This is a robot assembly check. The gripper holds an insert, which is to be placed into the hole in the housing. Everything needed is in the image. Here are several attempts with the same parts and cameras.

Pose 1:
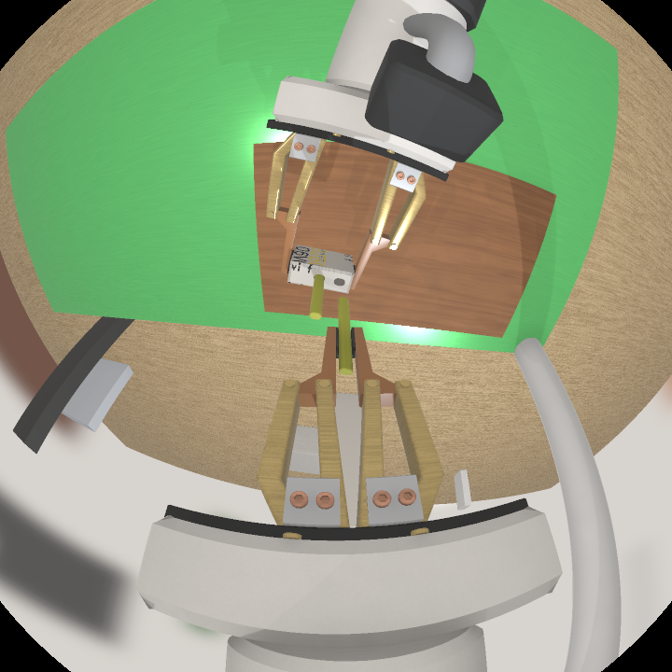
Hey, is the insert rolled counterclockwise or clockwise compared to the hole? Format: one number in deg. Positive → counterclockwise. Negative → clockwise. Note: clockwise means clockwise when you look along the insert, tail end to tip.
-8
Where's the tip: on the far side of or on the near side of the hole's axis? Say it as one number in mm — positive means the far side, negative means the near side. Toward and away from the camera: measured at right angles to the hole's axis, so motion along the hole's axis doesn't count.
2.1
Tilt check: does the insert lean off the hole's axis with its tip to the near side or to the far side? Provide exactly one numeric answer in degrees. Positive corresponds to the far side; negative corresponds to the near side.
-1
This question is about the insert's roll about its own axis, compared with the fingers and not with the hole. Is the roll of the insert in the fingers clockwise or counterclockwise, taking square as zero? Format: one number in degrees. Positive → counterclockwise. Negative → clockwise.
-20
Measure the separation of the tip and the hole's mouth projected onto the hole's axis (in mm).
22.5

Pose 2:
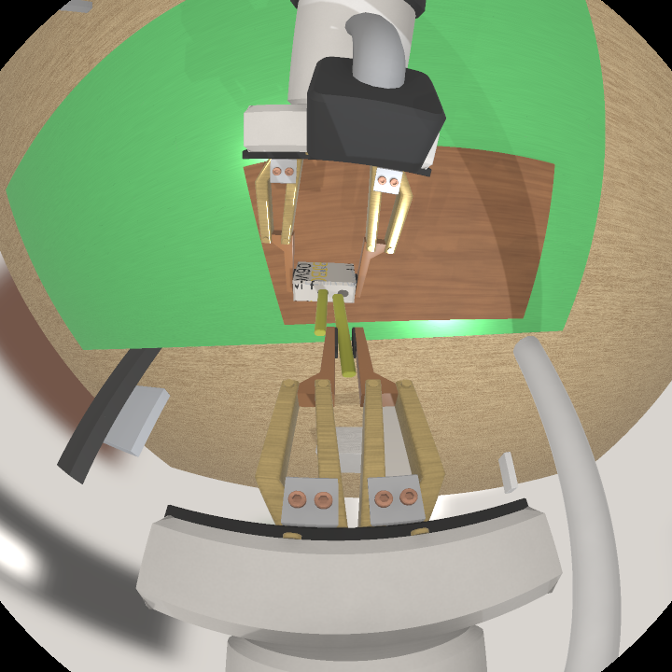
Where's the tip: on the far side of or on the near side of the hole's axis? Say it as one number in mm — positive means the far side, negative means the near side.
-11.1
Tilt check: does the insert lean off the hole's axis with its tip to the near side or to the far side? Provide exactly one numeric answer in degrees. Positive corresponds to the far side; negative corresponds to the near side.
-6
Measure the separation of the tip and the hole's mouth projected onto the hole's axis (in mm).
21.5

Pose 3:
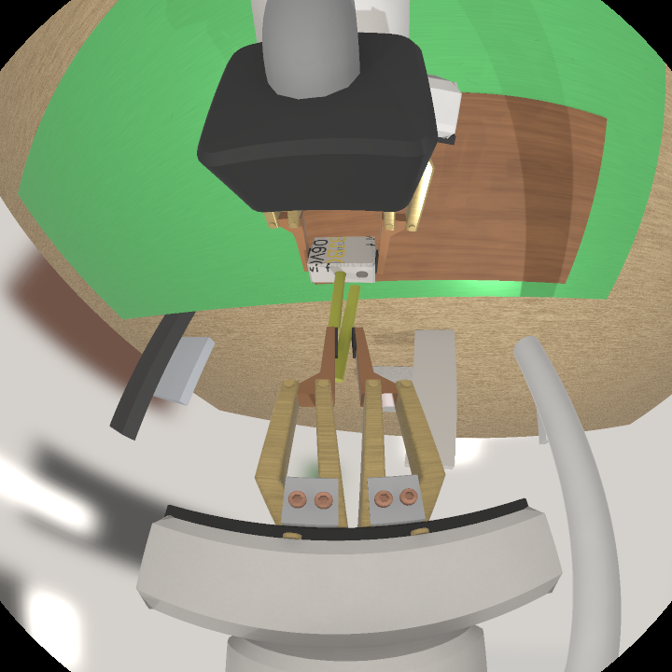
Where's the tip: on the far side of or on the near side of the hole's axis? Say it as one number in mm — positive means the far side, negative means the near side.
-4.2
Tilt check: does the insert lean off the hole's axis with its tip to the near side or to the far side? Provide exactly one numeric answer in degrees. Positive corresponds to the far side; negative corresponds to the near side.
-7
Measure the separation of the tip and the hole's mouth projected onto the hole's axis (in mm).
17.6

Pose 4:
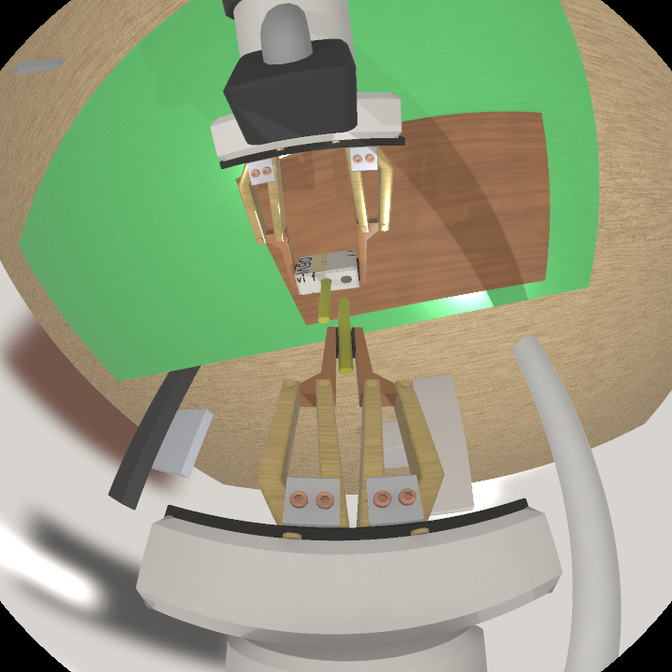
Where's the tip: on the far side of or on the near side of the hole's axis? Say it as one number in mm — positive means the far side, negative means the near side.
2.8
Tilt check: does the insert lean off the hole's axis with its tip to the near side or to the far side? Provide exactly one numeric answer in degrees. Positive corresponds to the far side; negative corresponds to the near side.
0
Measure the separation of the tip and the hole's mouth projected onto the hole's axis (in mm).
25.4

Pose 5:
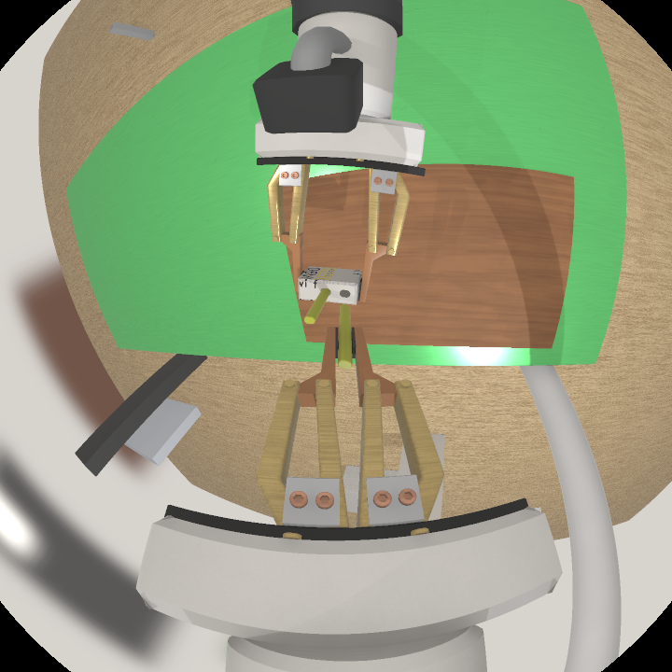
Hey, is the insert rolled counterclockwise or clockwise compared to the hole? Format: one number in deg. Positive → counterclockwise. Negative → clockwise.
-18
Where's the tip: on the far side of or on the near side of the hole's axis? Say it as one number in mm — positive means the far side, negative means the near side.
-1.3
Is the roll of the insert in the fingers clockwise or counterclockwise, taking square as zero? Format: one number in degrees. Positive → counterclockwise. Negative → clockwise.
-19
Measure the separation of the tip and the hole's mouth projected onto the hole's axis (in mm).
25.0

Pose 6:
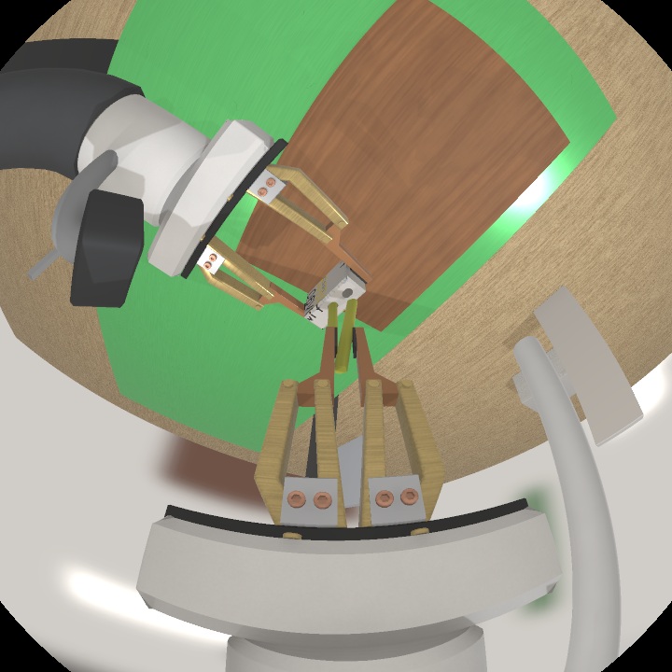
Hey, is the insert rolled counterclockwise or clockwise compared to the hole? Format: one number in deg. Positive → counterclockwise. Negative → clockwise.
-23
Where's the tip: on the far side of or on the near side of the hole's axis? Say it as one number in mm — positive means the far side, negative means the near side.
3.2
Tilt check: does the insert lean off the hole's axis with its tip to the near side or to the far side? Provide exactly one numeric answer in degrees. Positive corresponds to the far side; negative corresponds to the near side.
2
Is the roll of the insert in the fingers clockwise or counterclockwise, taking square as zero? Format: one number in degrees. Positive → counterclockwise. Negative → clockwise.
26
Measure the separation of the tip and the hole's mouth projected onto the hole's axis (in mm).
7.0

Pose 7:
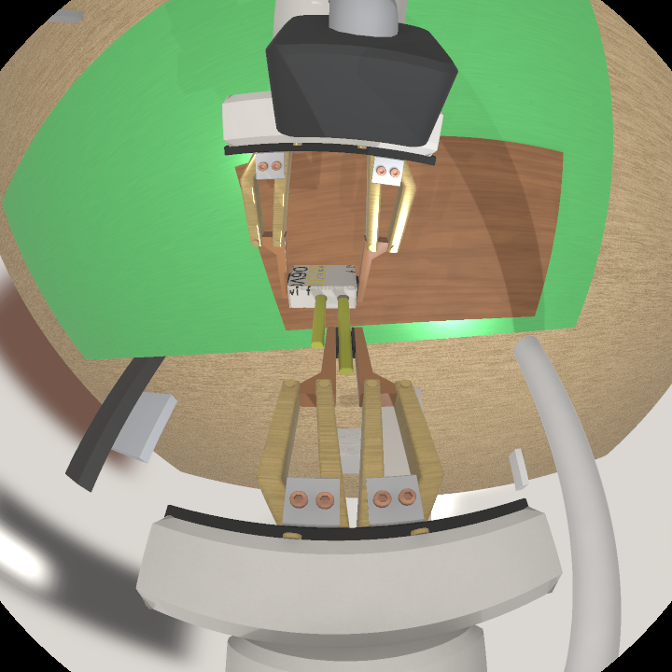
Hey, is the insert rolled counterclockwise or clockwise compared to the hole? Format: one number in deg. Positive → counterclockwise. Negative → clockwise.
0
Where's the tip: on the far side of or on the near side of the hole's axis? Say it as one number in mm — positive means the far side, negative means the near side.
0.0
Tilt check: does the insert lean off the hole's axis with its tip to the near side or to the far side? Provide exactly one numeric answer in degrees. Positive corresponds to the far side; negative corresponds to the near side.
0
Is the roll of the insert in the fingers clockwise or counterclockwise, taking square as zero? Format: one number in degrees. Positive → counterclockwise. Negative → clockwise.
0
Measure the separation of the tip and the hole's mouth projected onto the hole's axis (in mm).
2.6

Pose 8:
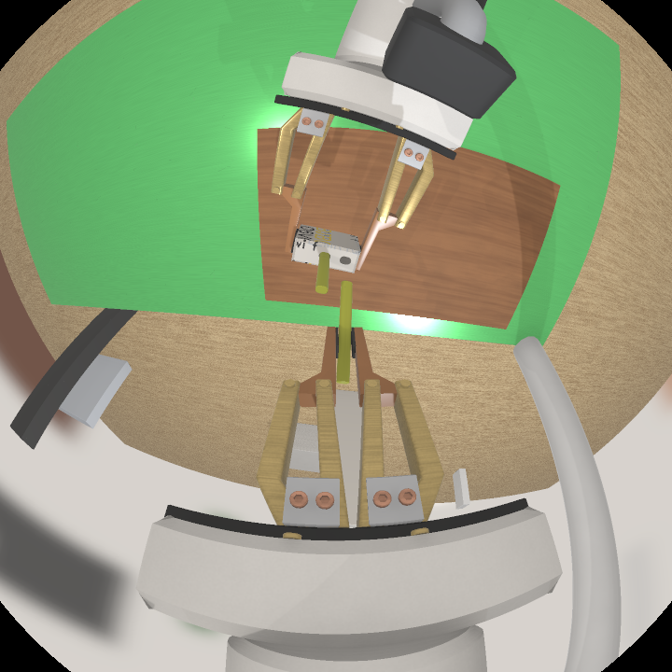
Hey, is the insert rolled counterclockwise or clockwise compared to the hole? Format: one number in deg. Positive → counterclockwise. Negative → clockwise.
-4
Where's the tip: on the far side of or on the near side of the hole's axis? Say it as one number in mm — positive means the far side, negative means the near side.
2.5
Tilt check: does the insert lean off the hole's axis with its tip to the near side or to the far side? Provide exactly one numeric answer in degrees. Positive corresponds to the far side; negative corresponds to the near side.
-28
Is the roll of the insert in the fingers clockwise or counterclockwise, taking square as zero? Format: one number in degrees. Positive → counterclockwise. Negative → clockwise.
-16
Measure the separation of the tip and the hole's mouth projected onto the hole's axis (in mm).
29.4
